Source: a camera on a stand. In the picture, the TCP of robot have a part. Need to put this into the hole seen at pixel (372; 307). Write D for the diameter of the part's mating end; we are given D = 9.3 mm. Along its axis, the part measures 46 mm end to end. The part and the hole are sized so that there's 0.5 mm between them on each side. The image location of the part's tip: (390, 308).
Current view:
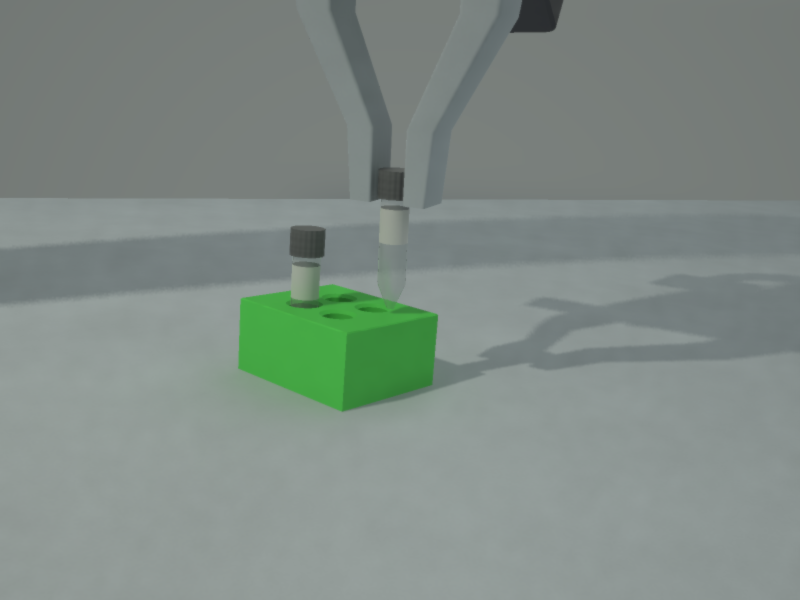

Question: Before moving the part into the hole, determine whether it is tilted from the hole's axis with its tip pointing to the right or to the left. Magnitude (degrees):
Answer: Right, 1 degree

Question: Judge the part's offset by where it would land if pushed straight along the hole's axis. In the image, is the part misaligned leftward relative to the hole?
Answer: No

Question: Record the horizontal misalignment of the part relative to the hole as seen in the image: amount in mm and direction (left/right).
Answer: 5.8 mm right

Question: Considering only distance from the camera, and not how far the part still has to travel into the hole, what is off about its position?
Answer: It is too close to the camera

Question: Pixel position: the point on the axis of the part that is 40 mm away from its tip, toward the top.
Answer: (395, 187)

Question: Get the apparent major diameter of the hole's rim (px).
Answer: 30 px

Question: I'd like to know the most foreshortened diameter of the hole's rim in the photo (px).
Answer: 7 px

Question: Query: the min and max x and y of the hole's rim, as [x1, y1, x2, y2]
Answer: [357, 304, 387, 311]

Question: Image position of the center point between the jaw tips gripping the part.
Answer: (395, 201)

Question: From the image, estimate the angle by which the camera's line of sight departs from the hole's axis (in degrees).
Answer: 76 degrees

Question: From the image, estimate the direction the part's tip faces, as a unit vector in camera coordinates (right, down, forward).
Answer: [-0.05, 0.96, 0.27]

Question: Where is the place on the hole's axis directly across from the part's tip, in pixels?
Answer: (373, 303)

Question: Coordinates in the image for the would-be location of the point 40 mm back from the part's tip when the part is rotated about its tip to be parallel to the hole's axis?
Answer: (398, 187)

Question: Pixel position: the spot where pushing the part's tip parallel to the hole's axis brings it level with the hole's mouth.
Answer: (389, 312)
